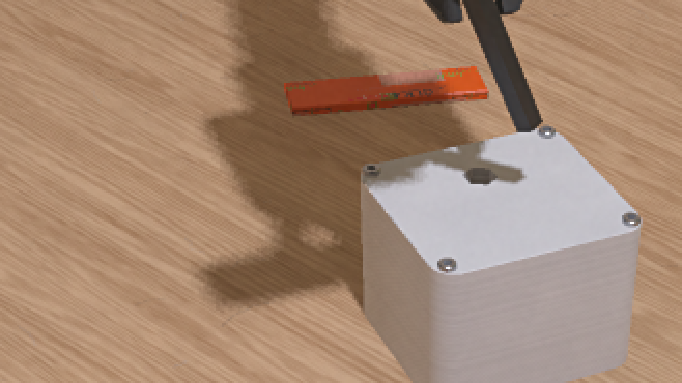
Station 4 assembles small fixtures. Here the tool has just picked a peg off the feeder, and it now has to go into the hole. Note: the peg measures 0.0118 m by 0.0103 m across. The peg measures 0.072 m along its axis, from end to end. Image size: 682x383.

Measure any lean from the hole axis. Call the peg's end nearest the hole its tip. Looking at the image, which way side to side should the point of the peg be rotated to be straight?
Left

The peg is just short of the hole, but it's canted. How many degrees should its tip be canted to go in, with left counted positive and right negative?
+20°

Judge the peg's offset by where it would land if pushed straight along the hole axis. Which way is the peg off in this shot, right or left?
It's off to the right.

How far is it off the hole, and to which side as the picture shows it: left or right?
17 mm to the right

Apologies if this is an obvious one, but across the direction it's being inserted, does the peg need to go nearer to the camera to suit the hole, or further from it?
further

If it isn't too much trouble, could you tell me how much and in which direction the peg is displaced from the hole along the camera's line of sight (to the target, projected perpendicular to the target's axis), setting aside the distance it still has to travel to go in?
11 mm toward the camera

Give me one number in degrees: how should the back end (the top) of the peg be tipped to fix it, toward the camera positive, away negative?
-13°
